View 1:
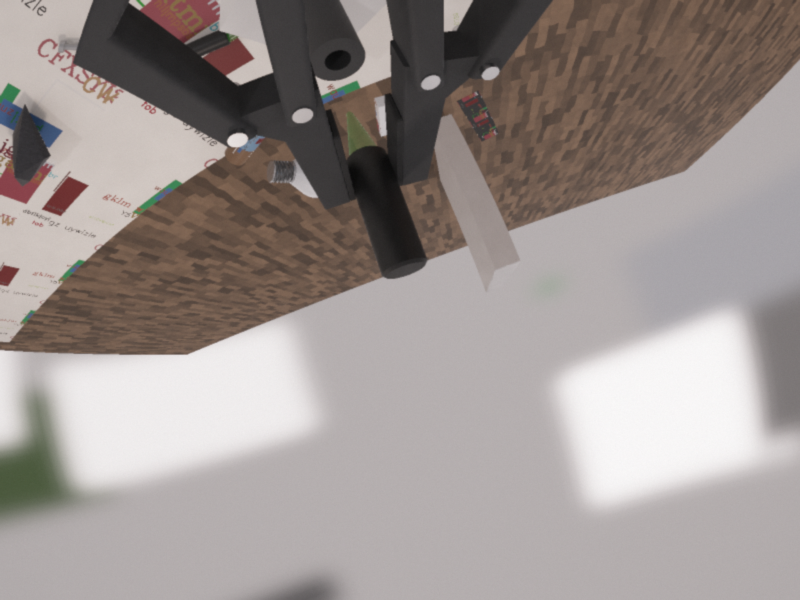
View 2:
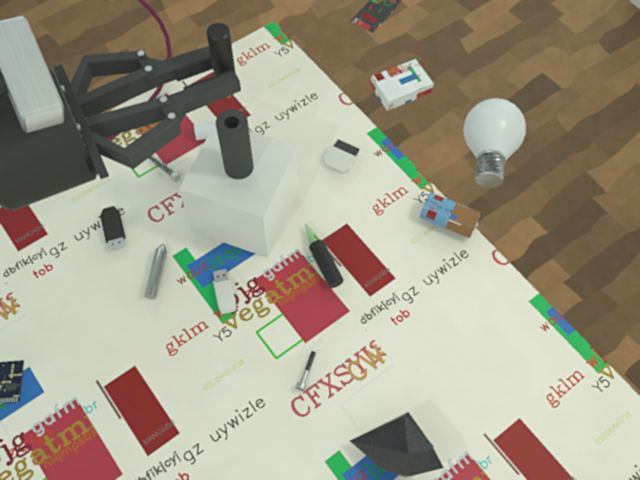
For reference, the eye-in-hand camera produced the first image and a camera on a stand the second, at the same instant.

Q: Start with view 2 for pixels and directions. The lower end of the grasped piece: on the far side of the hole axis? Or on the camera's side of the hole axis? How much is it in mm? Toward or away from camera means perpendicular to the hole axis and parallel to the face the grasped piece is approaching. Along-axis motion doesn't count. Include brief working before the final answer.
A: View 2: leading end at (228, 96), hole at (231, 122)
View 1: leading end at (349, 113), hole at (337, 60)
Let g be the gap along the axis, d the offset away from view 2's camera, and s the offset to the right in view 2
s ≈ 0.8 mm
In view 2 it looks 18.4 mm out along the axis: 0.61 g + 0.79 d = 18.4
In view 1 it looks -3.2 mm across the axis (right is positive): 0.92 d - 0.39 s = -3.2
Solving: g = 34.2 mm, d = -3.1 mm
Answer: Camera's side, 3.1 mm
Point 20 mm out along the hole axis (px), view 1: (348, 88)
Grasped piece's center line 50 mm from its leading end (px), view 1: (389, 223)
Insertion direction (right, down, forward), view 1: [-0.32, -0.93, 0.17]
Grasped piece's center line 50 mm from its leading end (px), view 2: (220, 48)
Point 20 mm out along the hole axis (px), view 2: (229, 106)
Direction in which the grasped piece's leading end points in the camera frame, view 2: [-0.01, 0.46, 0.89]
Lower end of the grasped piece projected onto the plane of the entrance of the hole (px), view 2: (233, 125)
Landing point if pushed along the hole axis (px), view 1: (330, 62)
